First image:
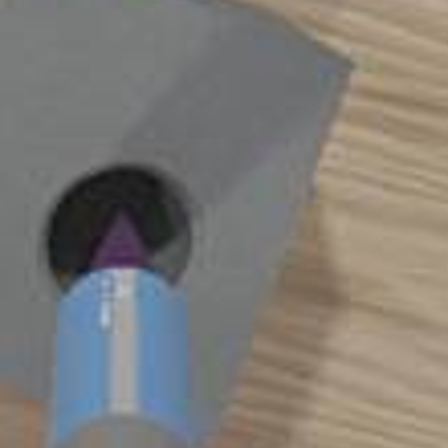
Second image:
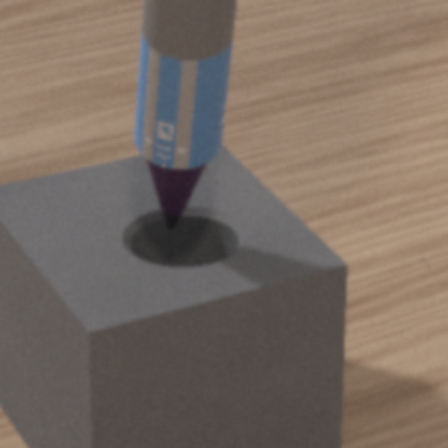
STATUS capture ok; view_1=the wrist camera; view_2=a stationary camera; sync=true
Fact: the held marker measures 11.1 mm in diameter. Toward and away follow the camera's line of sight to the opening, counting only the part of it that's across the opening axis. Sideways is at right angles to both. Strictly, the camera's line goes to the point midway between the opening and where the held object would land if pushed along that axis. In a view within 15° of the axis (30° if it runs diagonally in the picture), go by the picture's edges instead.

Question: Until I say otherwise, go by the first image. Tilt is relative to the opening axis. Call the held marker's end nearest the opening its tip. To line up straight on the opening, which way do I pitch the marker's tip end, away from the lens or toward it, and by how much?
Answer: Away from the lens, 8°
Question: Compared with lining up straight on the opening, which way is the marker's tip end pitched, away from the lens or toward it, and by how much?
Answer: Toward the lens, 8°
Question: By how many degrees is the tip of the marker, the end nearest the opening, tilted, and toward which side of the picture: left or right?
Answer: 16° to the right
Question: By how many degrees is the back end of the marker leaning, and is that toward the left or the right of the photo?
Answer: 16°, toward the left.
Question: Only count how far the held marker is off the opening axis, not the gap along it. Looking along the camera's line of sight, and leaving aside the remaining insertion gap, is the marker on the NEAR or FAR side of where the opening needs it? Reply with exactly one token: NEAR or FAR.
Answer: NEAR
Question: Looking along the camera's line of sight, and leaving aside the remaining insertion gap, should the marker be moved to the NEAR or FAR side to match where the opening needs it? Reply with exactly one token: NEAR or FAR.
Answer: FAR
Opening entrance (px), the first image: [121, 244]
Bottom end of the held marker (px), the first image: [122, 219]
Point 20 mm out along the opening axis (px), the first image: [163, 320]
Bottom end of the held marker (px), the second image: [171, 227]
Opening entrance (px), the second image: [185, 236]
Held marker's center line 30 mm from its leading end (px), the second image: [185, 60]
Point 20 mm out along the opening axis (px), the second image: [184, 100]
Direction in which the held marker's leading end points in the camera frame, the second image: [-0.20, 0.74, 0.64]
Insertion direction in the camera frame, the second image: [-0.08, 0.91, 0.40]
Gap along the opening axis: 0.3 mm
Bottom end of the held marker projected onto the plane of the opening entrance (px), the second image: [171, 229]
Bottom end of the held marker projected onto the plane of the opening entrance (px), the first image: [121, 218]
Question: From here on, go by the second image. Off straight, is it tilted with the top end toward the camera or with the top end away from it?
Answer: Top toward
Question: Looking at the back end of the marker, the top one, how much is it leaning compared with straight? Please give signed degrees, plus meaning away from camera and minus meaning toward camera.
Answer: -17°
